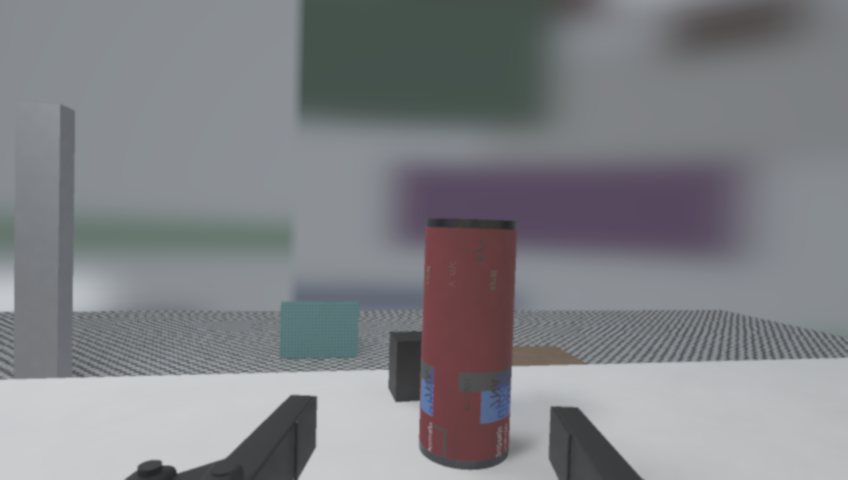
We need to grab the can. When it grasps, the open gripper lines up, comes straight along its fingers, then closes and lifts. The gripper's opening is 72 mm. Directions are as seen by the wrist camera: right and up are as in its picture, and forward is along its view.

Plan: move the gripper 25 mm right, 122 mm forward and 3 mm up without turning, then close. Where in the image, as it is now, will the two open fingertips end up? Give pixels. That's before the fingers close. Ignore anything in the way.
(408, 334) and (534, 339)

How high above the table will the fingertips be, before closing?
67 mm

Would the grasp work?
Yes

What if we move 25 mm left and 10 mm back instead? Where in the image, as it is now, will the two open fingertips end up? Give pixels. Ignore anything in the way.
(224, 435) and (472, 446)

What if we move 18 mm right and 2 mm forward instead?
(374, 419) and (604, 430)

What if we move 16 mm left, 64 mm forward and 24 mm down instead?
(314, 419) and (474, 427)

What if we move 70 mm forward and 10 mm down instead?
(352, 384) and (507, 391)

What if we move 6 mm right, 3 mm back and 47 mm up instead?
(334, 272) and (571, 280)

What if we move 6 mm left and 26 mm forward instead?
(316, 393) and (512, 402)
